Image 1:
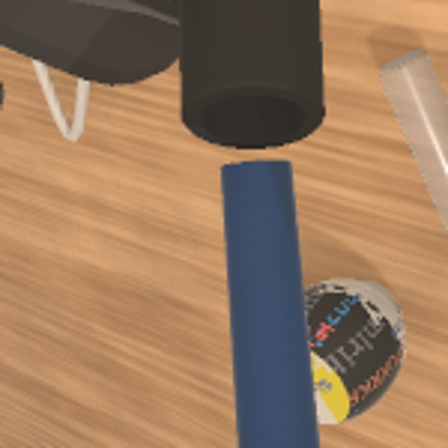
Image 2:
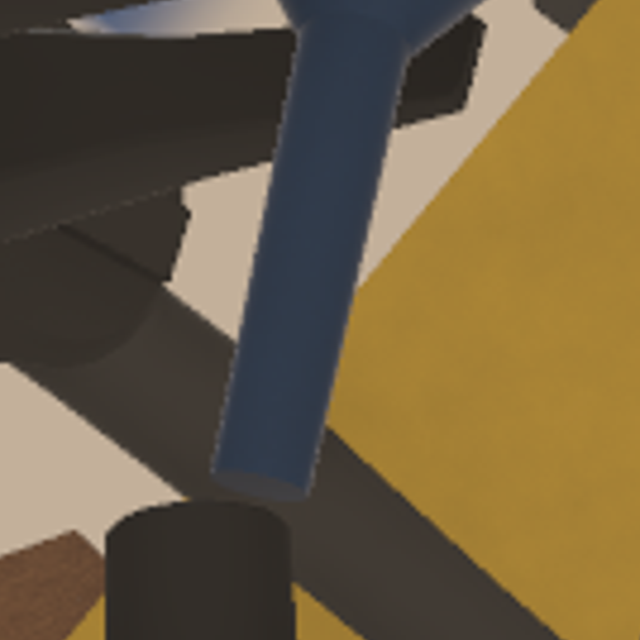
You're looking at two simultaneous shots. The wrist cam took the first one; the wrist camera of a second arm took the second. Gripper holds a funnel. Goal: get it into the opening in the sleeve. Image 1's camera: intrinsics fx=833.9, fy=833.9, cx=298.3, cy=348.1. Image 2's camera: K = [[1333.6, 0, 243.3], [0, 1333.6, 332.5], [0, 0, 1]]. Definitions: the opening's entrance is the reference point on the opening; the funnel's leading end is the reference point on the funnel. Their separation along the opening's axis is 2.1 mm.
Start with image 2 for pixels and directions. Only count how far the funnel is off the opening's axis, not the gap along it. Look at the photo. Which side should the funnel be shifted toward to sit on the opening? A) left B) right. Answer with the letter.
A
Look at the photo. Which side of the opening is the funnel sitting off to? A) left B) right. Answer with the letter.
B
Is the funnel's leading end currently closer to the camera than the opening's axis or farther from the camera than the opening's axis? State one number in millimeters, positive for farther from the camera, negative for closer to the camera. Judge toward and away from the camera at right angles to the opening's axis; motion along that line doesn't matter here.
-4.5
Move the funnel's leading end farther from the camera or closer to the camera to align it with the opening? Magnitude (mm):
4.5 mm farther
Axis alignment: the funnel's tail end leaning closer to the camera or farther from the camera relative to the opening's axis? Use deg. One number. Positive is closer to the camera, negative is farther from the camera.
9
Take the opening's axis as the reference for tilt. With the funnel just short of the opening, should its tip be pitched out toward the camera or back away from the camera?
Out toward the camera
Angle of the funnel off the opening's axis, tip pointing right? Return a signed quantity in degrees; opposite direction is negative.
-14
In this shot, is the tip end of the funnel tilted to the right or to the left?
It's tilted to the left.
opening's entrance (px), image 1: (253, 120)
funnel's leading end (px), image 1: (255, 164)
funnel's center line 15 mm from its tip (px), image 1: (266, 295)
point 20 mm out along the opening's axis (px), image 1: (258, 301)
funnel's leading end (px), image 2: (259, 486)
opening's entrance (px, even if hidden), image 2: (198, 532)
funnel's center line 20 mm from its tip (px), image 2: (306, 264)
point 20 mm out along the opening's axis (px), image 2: (193, 324)
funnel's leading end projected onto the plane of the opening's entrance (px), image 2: (260, 510)
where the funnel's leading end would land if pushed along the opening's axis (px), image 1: (255, 147)
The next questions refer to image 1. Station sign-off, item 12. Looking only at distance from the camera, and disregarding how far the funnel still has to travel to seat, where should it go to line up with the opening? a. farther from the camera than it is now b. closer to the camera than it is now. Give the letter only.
b
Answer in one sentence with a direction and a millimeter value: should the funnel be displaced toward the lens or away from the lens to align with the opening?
It should be displaced 6.8 mm toward the lens.
